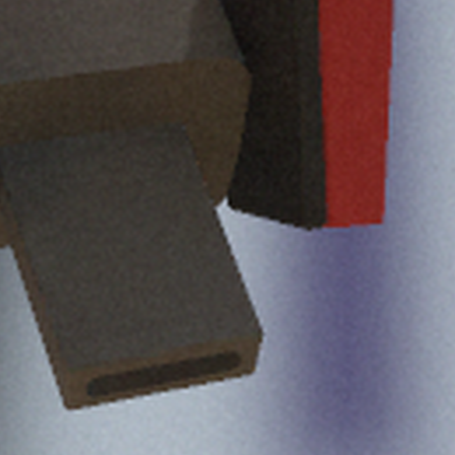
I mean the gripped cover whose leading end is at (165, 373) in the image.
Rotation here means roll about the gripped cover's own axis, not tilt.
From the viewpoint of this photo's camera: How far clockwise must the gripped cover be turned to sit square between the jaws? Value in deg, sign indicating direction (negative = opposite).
+5.5
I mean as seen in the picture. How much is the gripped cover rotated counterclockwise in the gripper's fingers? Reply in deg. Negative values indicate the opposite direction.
+5.5
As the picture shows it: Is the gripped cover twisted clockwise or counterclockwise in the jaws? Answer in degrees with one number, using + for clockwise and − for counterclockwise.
-5.5
